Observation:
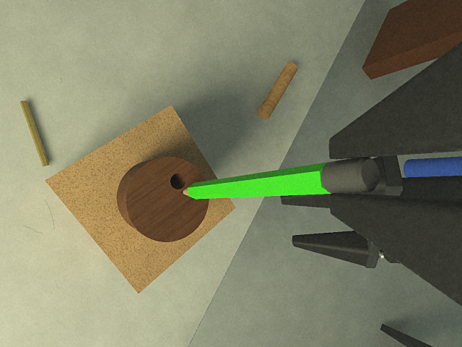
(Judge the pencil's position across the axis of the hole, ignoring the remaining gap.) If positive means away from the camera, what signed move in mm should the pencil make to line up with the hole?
-2.1 mm
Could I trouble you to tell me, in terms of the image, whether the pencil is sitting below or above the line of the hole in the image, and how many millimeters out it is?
Below, 7.8 mm
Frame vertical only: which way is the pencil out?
Toward the bottom
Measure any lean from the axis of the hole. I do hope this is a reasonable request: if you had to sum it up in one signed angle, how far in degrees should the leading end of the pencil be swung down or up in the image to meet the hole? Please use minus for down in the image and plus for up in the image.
+4°
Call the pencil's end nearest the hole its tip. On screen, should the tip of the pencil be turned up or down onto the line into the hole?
up
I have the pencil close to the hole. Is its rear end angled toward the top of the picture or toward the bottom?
Top
